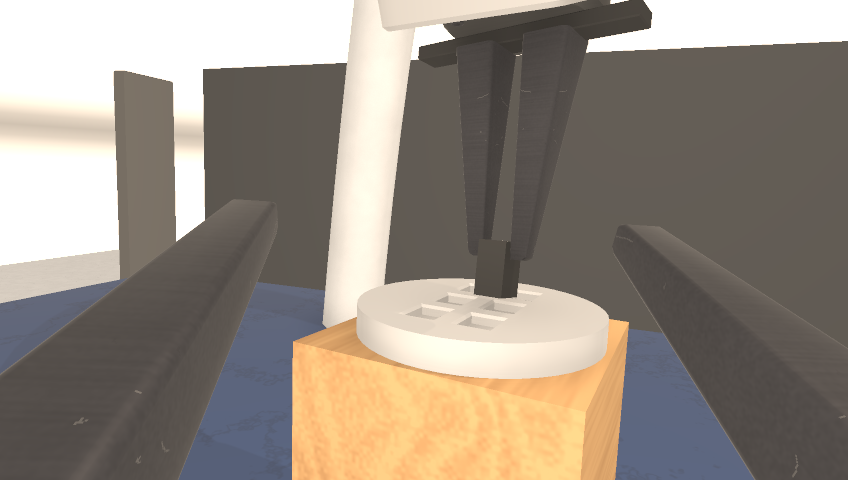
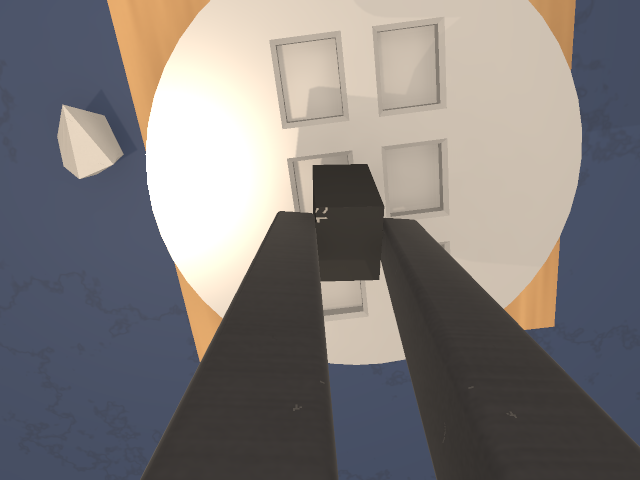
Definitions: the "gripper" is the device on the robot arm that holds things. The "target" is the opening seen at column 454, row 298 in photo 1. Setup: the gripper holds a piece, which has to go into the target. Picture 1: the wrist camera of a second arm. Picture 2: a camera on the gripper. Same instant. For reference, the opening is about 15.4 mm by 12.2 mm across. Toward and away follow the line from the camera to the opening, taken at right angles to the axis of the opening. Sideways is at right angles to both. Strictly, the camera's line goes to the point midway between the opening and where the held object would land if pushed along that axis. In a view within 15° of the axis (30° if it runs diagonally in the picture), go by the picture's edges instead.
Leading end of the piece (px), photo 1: [495, 295]
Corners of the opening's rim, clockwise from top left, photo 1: [432, 300], [448, 292], [475, 297], [460, 304]
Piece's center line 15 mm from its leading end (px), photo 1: [499, 257]
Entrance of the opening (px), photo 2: [416, 182]
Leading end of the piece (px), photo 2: [339, 196]
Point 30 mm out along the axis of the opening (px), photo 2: [457, 225]
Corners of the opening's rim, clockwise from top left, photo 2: [386, 150], [442, 143], [444, 211], [391, 218]
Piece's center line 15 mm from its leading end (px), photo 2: [345, 228]
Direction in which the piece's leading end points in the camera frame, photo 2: [-0.04, -0.47, 0.88]
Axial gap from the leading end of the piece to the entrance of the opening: 3.6 mm
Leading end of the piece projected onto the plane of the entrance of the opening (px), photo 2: [338, 192]
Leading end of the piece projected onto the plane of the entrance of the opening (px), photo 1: [495, 304]

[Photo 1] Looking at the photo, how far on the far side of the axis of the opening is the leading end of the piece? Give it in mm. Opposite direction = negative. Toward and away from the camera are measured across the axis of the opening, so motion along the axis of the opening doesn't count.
-6.2

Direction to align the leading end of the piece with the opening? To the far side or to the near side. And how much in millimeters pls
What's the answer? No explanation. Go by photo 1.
Far side, 6.2 mm

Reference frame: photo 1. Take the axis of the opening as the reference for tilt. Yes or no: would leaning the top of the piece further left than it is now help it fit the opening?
yes

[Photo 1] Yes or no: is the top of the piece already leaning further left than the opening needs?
no

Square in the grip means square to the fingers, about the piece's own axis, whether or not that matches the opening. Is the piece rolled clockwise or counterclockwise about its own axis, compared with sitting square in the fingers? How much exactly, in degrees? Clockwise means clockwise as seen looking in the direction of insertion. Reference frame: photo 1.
Counterclockwise, 5°

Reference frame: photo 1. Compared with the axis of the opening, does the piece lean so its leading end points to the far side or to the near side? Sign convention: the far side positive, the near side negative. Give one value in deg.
-8

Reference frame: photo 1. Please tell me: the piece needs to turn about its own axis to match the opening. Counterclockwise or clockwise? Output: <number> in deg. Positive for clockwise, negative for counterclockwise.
-6
